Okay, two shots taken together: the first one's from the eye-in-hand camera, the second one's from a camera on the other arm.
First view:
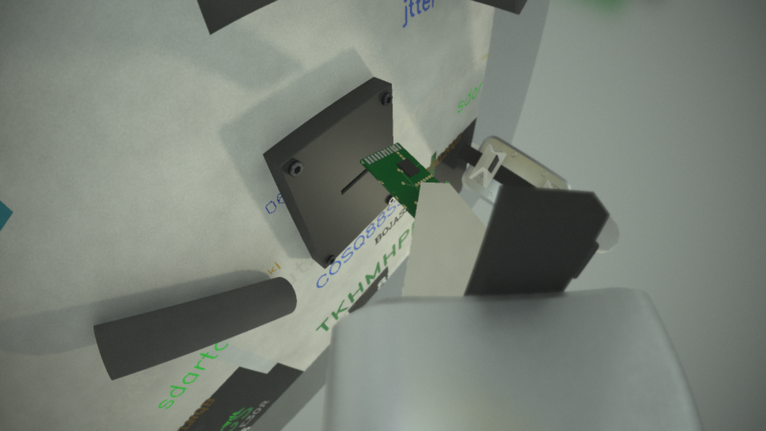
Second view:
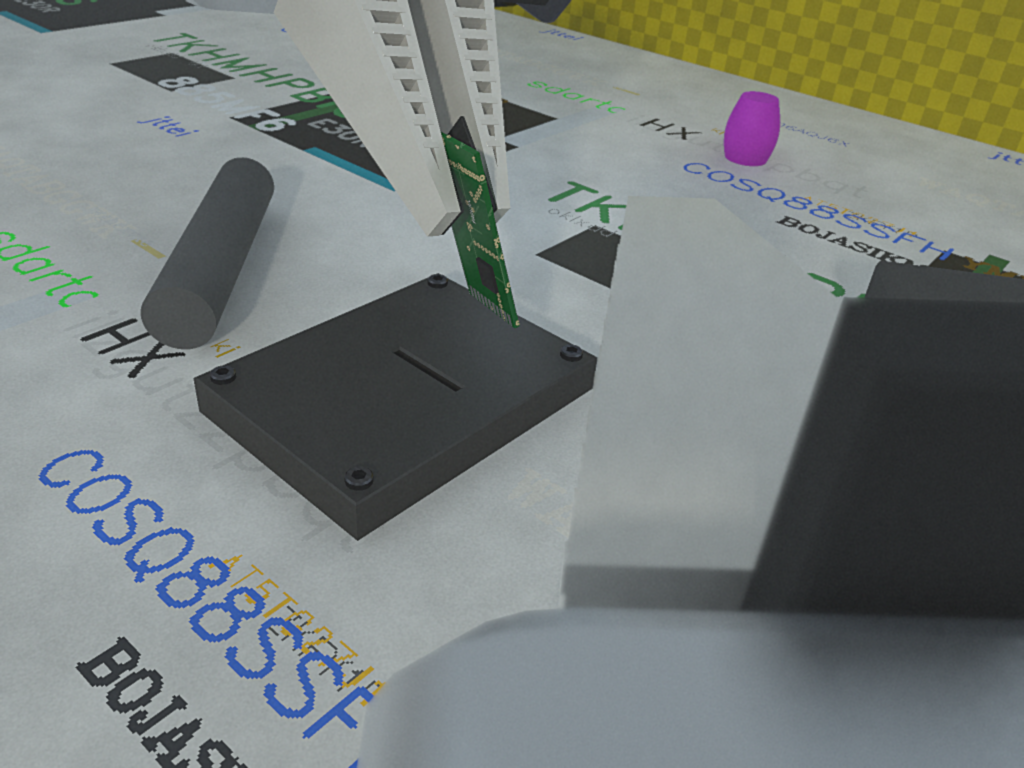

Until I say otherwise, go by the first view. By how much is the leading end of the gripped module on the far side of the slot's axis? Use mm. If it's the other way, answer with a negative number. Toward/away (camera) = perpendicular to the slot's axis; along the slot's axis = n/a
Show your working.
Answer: The first view: tip at (379, 151), slot at (359, 177)
The second view: tip at (493, 309), slot at (426, 368)
Let g be the gap along the axis, d the offset away from the first view's camera, and s the offset downward in the first view
s ≈ -15.3 mm
In the first view it looks 1.6 mm out along the axis: 0.87 g + 0.5 d + 0.03 s = 1.6
In the second view it looks 16.7 mm out along the axis: 0.82 g - 0.56 d + 0.12 s = 16.7
Solving: g = 11.6 mm, d = -16.1 mm
Answer: -16.1
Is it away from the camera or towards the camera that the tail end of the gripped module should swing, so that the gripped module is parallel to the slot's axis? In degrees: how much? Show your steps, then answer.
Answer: If it were straight, the gripped module would be seen about 61° from end-on
It's seen about 68° from end-on
Its tail end leans 68 - 61 = 7° away from the camera, so its tip points towards the camera
Answer: 7° towards
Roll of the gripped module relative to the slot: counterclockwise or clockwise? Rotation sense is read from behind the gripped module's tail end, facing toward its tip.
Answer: clockwise
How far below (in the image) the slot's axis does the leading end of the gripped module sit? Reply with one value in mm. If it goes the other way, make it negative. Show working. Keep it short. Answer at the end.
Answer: Tip at (379, 151), slot at (359, 177)
Gap along the axis ≈ 11.7 mm
Pushed straight in, it lands at (360, 140)
Its miss has a component of 31.6 px up in the image
Scale that way ≈ 2.06 px/mm
Offset = 31.6 / 2.06 = 15.3 mm
Answer: -15.3
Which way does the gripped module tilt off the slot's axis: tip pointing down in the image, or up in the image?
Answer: up
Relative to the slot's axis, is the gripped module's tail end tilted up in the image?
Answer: no
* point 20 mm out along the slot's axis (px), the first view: (390, 196)
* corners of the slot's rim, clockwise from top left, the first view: (341, 190), (375, 161), (375, 164), (342, 193)
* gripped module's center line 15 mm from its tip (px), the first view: (402, 174)
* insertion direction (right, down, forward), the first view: [-0.77, -0.51, 0.38]
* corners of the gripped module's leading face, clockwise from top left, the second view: (469, 294), (474, 291), (519, 326), (515, 329)
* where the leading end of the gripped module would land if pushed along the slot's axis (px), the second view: (491, 344)
